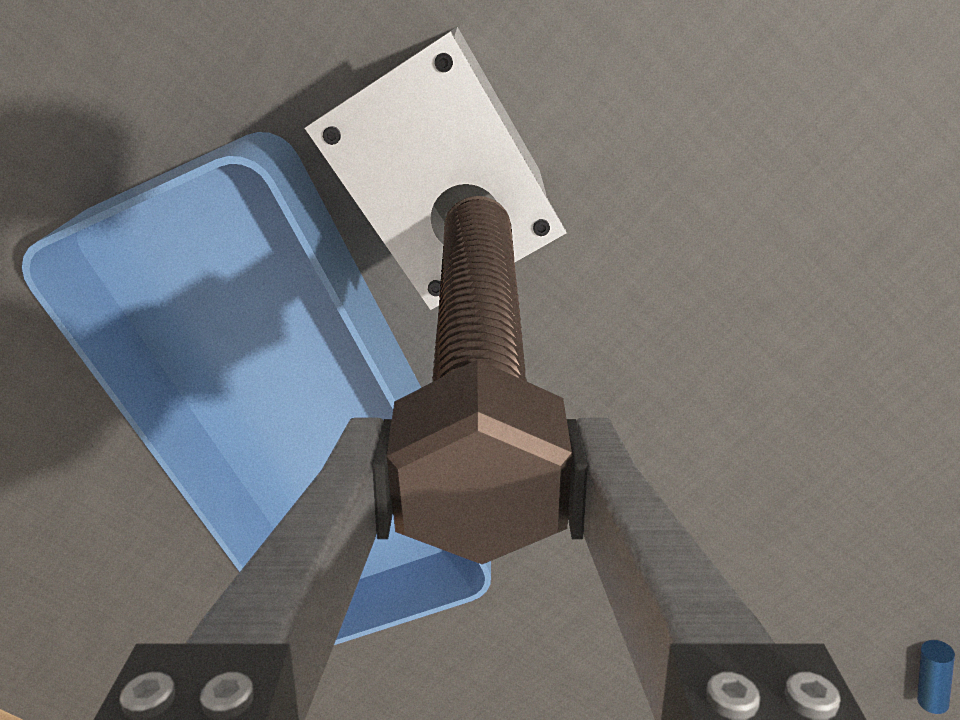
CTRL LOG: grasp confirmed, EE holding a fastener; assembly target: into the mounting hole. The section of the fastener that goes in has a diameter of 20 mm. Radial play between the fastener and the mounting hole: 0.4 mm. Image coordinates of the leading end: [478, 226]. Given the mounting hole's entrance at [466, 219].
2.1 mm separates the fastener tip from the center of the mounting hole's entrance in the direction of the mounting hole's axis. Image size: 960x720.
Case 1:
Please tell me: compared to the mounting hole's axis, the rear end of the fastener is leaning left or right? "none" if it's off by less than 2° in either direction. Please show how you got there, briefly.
Leading end at [478, 226]
50 mm back along its center line: [478, 312]
If it were straight, that would be at [477, 291]
The difference has a component of 1.9 px right
At about 4.19 px/mm, that's 1.9 / 4.19 = 0.5 mm
Its rear end leans asin(0.5 / 50) = 1° that way, so its leading end points left
So: none
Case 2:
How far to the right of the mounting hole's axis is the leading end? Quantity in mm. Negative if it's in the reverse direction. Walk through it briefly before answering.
Leading end at [478, 226], mounting hole at [466, 219]
Gap along the axis ≈ 2.1 mm
Pushed straight in, it lands at [478, 224]
Its miss has a component of 12.1 px right
Scale that way ≈ 3.39 px/mm
Offset = 12.1 / 3.39 = 3.6 mm
So: 3.6
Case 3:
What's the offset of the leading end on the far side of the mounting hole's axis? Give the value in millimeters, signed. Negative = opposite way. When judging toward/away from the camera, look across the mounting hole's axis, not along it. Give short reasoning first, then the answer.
Leading end at [478, 226], mounting hole at [466, 219]
Gap along the axis ≈ 2.1 mm
Pushed straight in, it lands at [478, 224]
Its miss has a component of 4.5 px to the far side
Scale that way ≈ 3.29 px/mm
Offset = 4.5 / 3.29 = 1.4 mm
So: 1.4
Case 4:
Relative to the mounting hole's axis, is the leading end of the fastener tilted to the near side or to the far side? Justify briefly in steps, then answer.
Leading end at [478, 226]
50 mm back along its center line: [478, 312]
If it were straight, that would be at [477, 291]
The difference has a component of 21.4 px to the far side
At about 3.87 px/mm, that's 21.4 / 3.87 = 5.5 mm
Its rear end leans asin(5.5 / 50) = 6° that way, so its leading end points to the near side
So: Near side
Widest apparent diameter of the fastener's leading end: 62 px
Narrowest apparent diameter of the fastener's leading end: 57 px
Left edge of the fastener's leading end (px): [447, 225]
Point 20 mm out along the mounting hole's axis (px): [464, 241]
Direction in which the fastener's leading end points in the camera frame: [-0.01, -0.56, 0.83]
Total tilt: 6°
